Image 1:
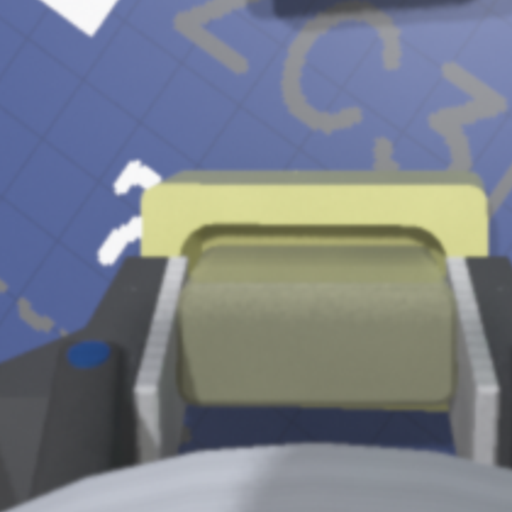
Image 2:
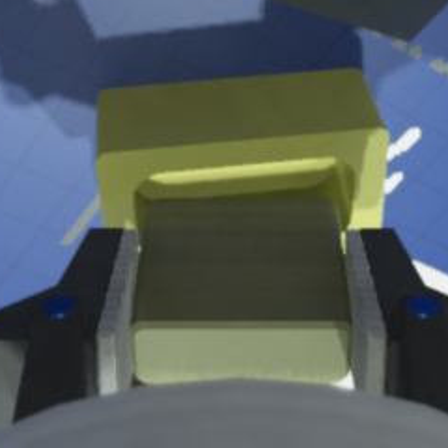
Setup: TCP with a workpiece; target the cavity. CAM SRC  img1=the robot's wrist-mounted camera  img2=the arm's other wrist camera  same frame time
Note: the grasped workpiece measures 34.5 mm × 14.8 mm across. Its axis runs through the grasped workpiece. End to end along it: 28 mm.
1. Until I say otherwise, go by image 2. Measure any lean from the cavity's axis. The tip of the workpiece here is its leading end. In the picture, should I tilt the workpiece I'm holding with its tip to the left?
Yes
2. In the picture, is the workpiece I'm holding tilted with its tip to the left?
No
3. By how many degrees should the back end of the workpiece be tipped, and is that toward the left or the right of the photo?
7°, toward the right.
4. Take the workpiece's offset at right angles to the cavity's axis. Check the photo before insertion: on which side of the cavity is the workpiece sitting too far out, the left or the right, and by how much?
The left, 1.3 mm
